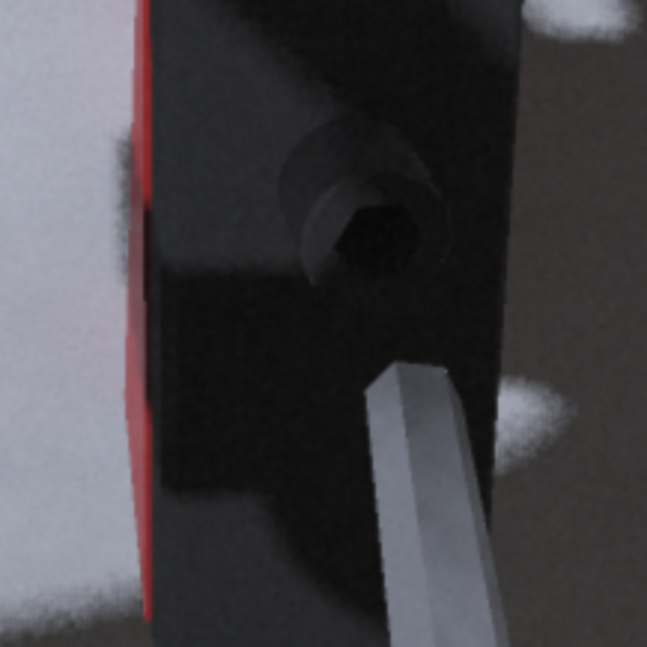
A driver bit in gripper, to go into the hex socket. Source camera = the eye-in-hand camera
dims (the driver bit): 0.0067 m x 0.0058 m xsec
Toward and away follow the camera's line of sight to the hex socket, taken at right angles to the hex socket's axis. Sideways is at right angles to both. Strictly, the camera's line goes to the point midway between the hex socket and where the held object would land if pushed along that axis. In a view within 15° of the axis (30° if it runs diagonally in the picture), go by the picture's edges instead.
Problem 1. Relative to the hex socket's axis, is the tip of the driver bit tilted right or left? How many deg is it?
Right, 14°

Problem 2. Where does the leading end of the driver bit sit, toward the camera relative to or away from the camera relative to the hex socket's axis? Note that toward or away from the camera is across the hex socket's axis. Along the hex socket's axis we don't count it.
Away

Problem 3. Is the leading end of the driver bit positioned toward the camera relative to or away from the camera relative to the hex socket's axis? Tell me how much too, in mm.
Away, 2.8 mm

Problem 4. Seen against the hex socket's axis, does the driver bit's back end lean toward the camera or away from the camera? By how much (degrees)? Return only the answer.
Away, 2°

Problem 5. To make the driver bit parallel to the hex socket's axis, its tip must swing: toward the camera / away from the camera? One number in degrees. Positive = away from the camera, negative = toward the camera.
2

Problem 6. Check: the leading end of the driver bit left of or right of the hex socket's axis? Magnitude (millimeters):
Left, 2.5 mm

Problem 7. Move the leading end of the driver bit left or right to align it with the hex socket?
Right

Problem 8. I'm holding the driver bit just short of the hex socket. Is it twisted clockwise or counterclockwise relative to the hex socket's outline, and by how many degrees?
Clockwise, 5 degrees.

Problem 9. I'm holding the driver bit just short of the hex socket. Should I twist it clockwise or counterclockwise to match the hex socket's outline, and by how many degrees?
Counterclockwise, 5 degrees.
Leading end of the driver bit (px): [412, 391]
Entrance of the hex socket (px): [378, 241]
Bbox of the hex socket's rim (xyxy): [336, 203, 420, 280]
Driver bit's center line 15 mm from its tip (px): [449, 633]
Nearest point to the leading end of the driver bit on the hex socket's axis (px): [430, 344]
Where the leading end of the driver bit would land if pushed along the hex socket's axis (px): [363, 283]
